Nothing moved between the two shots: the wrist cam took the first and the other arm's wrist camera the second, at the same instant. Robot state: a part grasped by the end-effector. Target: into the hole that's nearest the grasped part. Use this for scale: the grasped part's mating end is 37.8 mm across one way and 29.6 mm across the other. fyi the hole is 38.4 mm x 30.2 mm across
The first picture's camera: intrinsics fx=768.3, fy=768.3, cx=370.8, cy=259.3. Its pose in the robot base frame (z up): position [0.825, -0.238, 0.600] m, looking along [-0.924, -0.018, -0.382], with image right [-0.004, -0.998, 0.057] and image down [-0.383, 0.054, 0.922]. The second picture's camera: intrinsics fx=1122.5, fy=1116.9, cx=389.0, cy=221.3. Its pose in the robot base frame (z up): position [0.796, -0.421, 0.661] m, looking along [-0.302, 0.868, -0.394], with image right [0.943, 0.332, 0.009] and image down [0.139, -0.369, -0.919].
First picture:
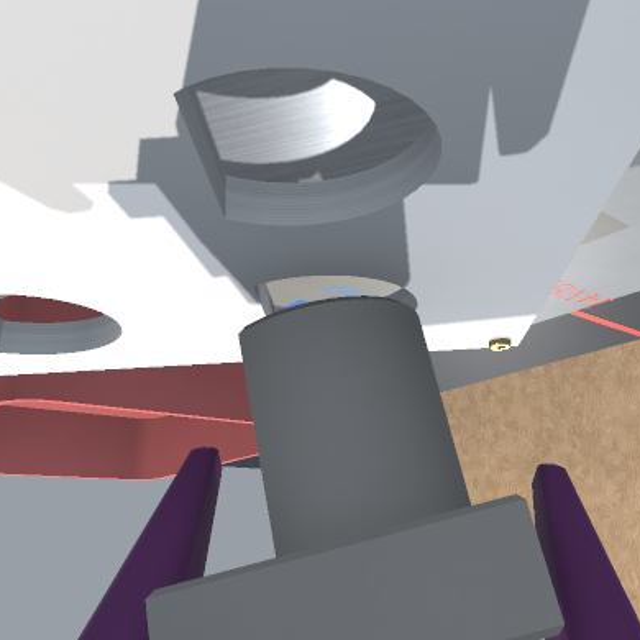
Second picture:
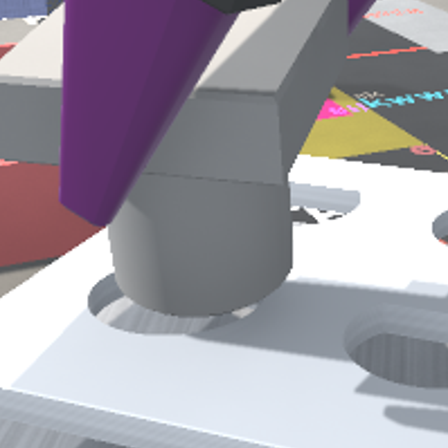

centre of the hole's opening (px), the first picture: (320, 311)
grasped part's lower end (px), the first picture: (318, 337)
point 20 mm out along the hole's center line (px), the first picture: (324, 411)
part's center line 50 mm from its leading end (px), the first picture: (381, 628)
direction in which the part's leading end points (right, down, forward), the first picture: [-0.23, -0.88, 0.41]
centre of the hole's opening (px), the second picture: (177, 292)
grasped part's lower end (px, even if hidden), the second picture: (205, 265)
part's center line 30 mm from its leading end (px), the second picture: (191, 143)
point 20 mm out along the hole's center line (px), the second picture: (171, 207)
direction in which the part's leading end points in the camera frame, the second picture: [0.01, 0.83, 0.55]
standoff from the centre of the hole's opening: 8 mm
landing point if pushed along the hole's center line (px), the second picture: (207, 297)
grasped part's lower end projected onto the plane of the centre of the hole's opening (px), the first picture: (317, 298)

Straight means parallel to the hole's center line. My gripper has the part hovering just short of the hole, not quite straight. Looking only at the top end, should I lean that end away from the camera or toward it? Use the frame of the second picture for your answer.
Away from the camera.

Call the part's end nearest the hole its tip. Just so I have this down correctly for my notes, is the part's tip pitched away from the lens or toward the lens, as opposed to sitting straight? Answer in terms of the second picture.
Away

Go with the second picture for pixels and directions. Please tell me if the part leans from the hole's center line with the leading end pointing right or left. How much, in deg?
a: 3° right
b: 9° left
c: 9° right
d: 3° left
a

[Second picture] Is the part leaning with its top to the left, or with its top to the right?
Top to the left

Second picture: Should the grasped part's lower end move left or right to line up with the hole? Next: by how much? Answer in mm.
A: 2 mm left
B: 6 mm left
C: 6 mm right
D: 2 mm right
B

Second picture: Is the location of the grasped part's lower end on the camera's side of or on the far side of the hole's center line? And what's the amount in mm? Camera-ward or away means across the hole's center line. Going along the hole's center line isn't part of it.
camera's side, 4 mm

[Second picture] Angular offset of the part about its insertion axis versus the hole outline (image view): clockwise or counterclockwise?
counterclockwise

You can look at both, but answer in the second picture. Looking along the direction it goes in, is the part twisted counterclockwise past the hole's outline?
Yes.
